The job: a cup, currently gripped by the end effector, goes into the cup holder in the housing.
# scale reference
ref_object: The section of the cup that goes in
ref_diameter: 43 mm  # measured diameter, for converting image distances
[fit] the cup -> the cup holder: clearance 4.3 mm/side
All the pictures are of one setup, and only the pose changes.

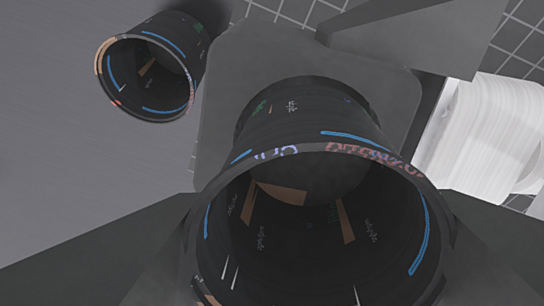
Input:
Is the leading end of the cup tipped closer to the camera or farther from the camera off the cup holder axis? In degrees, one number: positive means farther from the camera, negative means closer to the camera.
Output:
0
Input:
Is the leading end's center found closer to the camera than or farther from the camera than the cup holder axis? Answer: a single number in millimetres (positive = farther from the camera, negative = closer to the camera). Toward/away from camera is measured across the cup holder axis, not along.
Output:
-4.0
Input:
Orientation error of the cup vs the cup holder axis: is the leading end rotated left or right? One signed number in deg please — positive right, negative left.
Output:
0
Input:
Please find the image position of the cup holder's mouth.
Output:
x=307, y=148

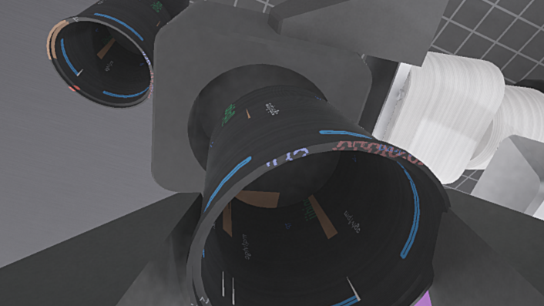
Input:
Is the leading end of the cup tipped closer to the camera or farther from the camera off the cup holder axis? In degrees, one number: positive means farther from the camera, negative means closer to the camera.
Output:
5
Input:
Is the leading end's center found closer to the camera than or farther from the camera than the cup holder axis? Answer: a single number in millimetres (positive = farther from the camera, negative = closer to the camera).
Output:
-1.9
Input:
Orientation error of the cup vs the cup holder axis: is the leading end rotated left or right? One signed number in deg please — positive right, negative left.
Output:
-10
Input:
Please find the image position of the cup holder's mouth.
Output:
x=262, y=136

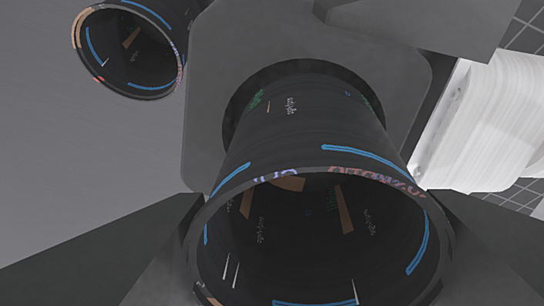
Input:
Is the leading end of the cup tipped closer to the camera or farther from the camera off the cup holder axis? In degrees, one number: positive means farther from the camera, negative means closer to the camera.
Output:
-1
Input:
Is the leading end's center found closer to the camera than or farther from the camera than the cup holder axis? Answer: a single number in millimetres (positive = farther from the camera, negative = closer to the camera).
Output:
-0.6
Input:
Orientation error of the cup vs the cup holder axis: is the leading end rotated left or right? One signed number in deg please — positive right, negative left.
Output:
0
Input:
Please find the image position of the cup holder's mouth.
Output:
x=303, y=138

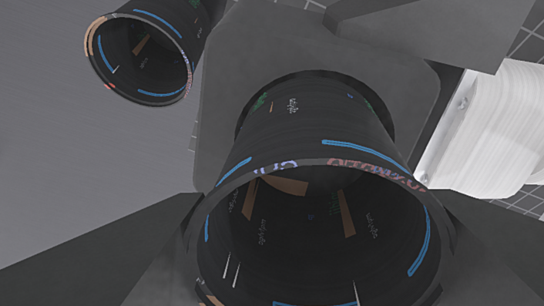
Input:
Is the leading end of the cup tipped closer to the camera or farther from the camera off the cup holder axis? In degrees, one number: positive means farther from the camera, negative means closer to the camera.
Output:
1
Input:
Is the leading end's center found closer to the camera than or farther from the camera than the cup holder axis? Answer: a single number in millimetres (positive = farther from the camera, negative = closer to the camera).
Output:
-3.1
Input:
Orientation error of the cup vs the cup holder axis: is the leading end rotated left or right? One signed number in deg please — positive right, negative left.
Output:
0
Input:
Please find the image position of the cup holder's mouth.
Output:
x=313, y=147

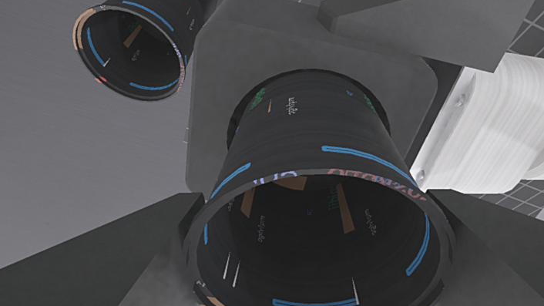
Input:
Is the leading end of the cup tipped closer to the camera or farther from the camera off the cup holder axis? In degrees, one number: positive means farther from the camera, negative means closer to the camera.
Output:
0
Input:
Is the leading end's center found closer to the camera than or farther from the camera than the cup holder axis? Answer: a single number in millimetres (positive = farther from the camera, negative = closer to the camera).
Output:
-3.4
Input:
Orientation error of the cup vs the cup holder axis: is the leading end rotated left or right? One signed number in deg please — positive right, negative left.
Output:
0
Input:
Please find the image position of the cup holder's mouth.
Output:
x=308, y=146
